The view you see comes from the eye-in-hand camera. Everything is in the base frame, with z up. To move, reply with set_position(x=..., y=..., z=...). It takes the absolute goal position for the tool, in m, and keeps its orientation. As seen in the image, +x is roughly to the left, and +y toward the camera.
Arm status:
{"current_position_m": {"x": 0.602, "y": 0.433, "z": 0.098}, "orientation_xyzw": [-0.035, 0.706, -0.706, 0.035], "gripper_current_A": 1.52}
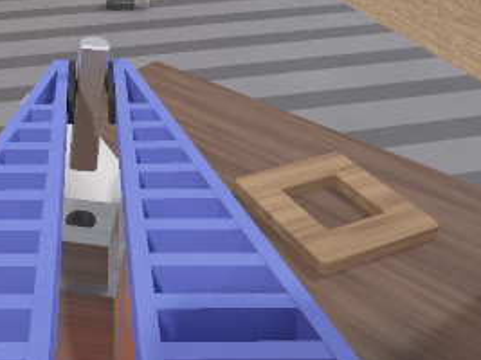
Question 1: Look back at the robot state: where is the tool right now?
{"x": 0.602, "y": 0.433, "z": 0.098}
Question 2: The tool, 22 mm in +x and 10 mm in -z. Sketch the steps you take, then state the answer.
Now at {"x": 0.602, "y": 0.433, "z": 0.098}
Move by {"x": 0.022, "y": 0.000, "z": -0.010}
x: 0.602 + 0.022 = 0.624
y: 0.433 + 0.000 = 0.433
z: 0.098 - 0.010 = 0.088
Answer: set_position(x=0.624, y=0.433, z=0.088)
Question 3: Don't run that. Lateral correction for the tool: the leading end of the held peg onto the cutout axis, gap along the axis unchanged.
set_position(x=0.603, y=0.434, z=0.098)
